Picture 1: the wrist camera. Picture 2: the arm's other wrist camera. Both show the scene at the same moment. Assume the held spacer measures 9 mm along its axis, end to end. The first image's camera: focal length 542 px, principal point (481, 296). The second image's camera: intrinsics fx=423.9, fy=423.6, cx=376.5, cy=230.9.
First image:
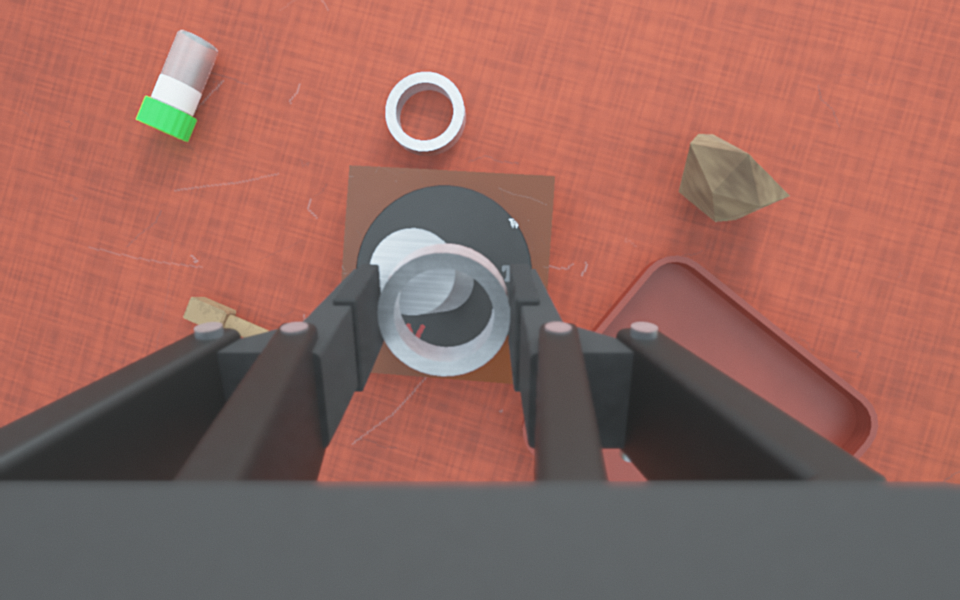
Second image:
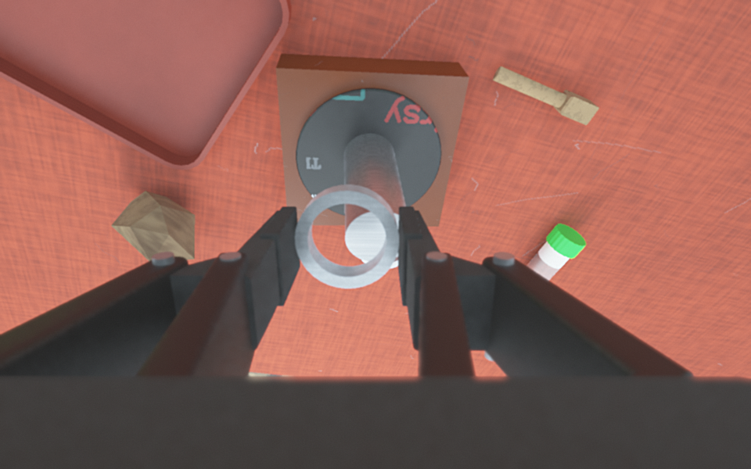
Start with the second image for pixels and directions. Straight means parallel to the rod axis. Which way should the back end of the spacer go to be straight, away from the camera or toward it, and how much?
Away from the camera, 20 degrees.

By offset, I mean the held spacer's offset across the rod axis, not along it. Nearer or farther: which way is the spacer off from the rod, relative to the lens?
Nearer

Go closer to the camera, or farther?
Farther.

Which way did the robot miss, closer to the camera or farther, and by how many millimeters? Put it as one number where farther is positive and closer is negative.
-9.7 mm

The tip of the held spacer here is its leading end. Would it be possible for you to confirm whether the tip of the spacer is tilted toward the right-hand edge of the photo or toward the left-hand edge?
It is tilted toward the right-hand edge.

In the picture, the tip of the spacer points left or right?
right

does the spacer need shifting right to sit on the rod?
yes

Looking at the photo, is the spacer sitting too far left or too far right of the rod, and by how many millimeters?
Too far left, 10.5 mm
